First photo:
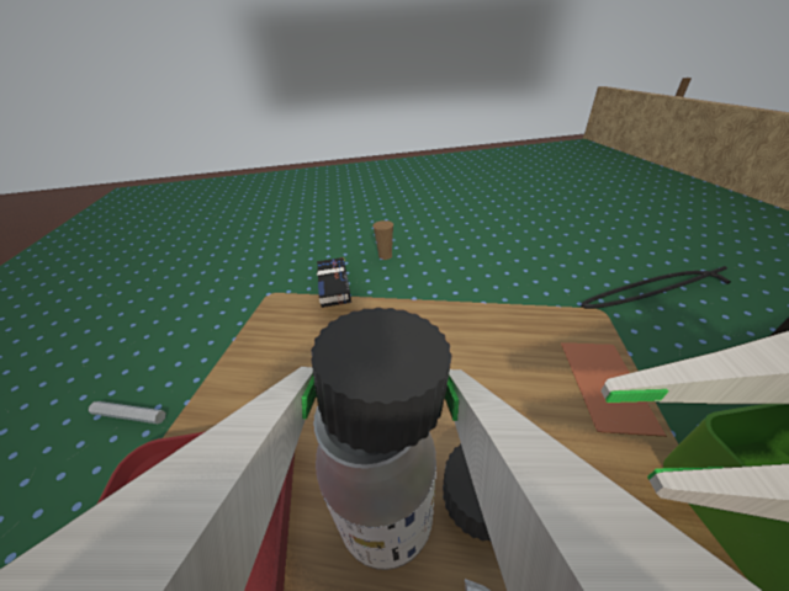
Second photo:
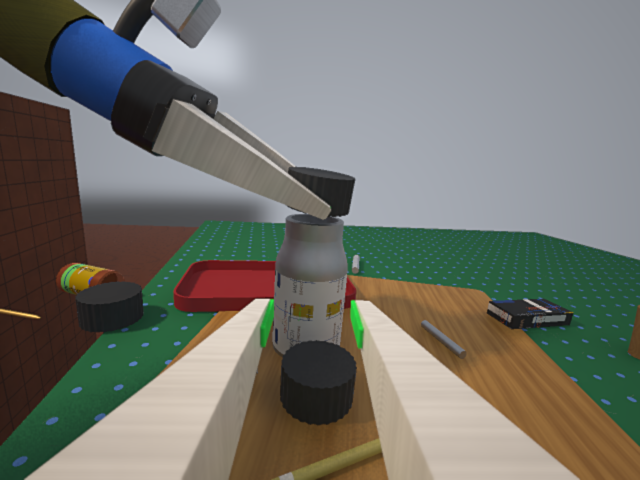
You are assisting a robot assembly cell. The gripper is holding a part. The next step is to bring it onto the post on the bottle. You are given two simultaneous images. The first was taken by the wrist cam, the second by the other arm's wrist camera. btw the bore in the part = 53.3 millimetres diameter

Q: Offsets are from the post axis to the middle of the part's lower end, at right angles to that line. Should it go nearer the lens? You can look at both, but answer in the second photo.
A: No

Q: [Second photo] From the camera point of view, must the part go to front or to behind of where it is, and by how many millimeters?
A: To behind, 7 mm

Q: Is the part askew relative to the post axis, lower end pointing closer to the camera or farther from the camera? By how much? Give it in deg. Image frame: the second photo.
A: 5° farther

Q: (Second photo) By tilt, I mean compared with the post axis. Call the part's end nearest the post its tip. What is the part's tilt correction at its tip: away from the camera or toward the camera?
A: The tip needs 5° toward the camera.

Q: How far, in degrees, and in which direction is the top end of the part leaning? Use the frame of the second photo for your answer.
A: 5° to the right

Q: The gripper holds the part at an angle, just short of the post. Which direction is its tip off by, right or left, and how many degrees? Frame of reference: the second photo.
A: Left, 5 degrees
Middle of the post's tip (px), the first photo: (368, 411)
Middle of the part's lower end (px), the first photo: (380, 395)
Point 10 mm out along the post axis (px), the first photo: (366, 399)
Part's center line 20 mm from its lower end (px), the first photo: (381, 364)
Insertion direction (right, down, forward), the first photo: [0.06, 0.78, 0.63]
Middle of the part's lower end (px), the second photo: (316, 207)
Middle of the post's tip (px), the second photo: (314, 218)
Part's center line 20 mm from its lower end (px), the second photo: (320, 184)
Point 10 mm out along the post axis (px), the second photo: (315, 207)
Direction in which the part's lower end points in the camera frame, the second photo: [-0.16, 0.93, 0.32]
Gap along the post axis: 11 mm
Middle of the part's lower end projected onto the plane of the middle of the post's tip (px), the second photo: (315, 220)
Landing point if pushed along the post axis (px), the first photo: (382, 409)

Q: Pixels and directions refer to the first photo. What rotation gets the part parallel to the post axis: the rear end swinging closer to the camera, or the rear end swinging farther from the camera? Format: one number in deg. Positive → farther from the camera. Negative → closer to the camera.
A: -4

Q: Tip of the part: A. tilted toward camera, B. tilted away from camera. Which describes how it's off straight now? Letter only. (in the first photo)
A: A
